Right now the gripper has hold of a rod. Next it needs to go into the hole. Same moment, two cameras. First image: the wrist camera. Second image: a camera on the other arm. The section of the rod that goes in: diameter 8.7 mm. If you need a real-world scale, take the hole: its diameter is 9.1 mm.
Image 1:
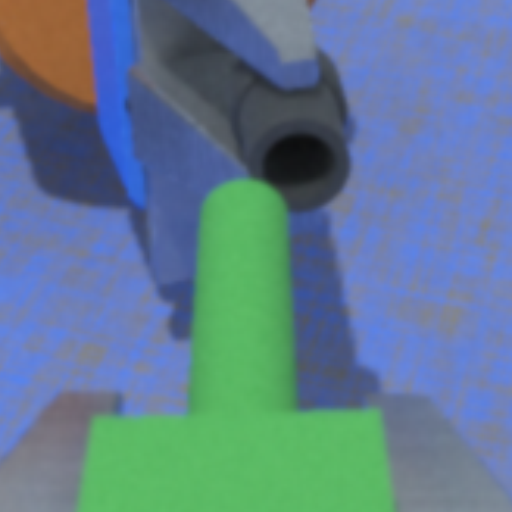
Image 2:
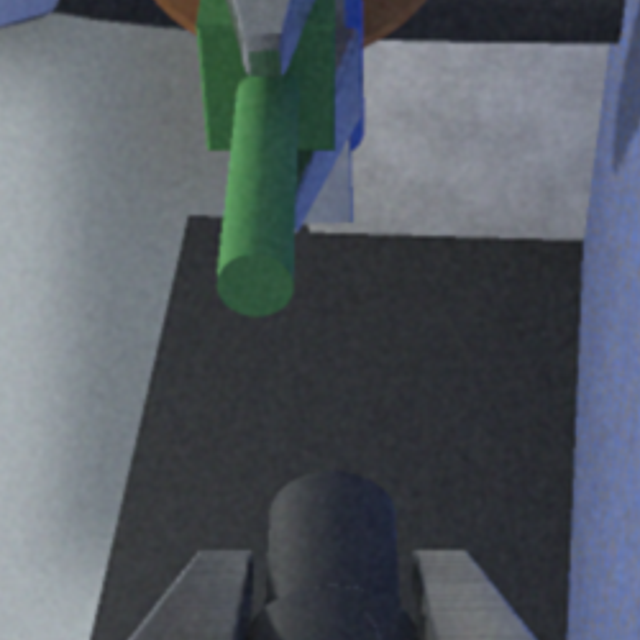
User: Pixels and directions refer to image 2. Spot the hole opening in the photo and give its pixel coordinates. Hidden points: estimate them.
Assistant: (332, 516)
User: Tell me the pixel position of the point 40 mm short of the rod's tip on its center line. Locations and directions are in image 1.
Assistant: (241, 473)
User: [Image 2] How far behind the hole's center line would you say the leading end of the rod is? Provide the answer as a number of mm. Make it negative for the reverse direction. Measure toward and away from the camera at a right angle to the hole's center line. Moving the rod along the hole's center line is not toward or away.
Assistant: -7.3
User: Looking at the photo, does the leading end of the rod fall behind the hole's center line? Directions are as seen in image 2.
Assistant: No
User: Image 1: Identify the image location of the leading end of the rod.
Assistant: (244, 219)
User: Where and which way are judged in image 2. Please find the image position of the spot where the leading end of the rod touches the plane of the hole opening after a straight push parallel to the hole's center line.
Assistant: (239, 458)
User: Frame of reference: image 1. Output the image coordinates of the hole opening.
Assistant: (299, 166)
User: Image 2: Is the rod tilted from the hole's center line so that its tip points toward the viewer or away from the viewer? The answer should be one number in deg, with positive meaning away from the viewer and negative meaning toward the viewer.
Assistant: +3
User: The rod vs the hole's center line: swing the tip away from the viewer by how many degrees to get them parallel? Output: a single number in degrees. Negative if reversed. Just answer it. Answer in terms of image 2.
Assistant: -3
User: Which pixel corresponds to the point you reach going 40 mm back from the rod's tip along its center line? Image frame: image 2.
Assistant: (267, 110)
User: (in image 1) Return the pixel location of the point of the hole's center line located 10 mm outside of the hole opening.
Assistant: (306, 204)
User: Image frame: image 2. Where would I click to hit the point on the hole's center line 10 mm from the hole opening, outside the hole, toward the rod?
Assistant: (332, 450)
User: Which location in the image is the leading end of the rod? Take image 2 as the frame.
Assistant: (255, 286)
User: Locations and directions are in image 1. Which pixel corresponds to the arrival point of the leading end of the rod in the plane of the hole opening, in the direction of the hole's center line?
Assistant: (230, 102)
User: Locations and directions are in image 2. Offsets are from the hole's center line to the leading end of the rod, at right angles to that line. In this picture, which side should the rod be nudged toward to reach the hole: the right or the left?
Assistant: It should be nudged toward the right.
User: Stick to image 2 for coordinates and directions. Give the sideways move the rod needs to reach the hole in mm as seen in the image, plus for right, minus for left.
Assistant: +9.3 mm
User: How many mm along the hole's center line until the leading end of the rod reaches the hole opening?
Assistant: 29.4 mm
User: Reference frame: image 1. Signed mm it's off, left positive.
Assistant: 6.8 mm
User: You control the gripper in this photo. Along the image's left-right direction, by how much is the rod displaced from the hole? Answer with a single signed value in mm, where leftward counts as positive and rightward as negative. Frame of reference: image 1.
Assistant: +6.8 mm
